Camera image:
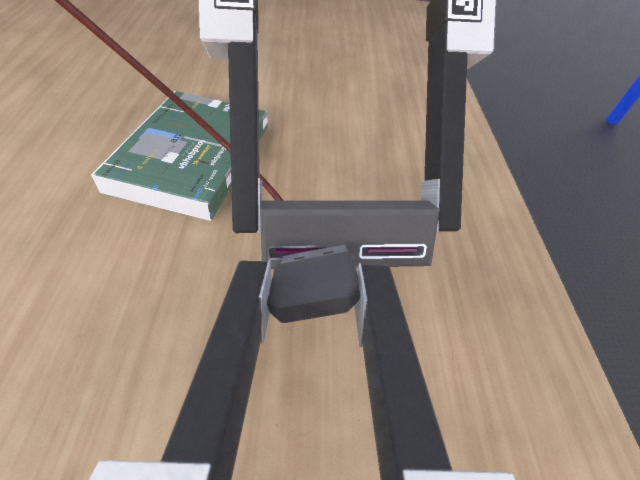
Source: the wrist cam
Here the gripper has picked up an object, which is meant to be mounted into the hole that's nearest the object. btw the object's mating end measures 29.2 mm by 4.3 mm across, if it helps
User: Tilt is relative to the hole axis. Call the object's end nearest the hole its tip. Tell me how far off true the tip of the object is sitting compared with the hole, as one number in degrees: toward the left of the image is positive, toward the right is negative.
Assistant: -7.0°
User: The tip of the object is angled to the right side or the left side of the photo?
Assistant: It is angled to the right side.
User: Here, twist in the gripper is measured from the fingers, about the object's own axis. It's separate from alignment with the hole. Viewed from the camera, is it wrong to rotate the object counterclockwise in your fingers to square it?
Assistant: Yes
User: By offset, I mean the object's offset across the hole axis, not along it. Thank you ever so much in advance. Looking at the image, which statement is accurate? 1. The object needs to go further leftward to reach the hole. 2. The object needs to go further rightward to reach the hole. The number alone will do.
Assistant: 1
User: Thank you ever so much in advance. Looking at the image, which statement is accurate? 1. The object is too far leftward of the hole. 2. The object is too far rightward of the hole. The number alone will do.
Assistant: 2
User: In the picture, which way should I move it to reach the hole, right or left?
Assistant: left
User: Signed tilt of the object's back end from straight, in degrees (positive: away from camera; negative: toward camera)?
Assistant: +3.7°
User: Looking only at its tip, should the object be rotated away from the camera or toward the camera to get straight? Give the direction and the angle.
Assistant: Away from the camera, 3.7°
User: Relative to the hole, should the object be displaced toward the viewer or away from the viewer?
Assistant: Toward the viewer
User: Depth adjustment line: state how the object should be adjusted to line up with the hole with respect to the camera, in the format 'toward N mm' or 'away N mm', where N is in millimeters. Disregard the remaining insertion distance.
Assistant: toward 1 mm
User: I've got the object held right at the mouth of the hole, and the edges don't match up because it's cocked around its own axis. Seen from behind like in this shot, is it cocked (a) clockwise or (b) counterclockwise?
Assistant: b
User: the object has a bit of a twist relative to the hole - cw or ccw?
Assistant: ccw
